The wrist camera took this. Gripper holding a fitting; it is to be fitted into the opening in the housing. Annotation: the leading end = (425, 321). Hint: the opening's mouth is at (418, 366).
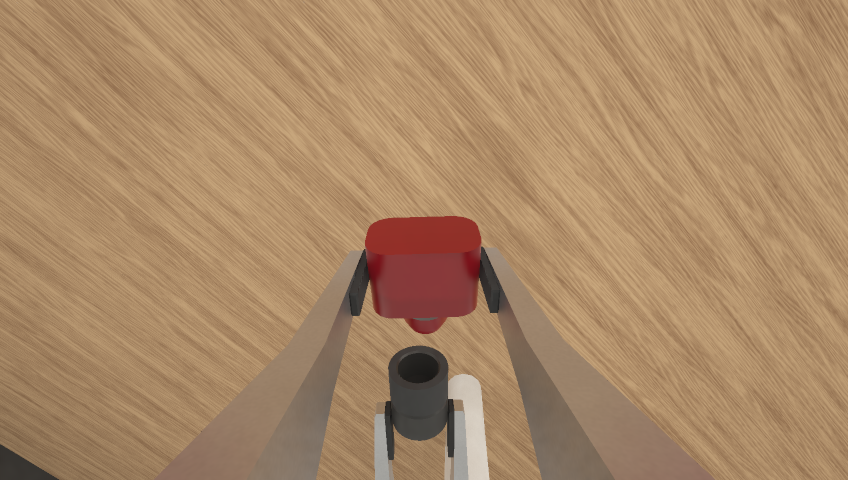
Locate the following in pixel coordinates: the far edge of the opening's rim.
(418, 351)
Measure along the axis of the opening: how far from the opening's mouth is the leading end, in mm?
24 mm
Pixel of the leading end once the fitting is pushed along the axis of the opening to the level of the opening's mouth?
(426, 370)
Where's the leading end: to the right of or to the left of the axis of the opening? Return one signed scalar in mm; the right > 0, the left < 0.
3
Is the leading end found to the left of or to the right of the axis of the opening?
right
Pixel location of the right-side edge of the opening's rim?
(438, 365)
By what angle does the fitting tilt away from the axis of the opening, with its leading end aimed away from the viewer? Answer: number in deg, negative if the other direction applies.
7
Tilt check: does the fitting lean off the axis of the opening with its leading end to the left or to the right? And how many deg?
right, 1 degree
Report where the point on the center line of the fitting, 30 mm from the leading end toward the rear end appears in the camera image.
(423, 255)
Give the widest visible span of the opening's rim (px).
41 px
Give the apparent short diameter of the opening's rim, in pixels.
30 px
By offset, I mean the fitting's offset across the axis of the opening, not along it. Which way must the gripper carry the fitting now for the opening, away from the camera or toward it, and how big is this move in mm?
Away from the camera, 3 mm.
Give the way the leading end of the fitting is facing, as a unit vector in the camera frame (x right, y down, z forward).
[0.03, 0.86, 0.52]
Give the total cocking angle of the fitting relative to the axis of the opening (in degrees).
7 degrees
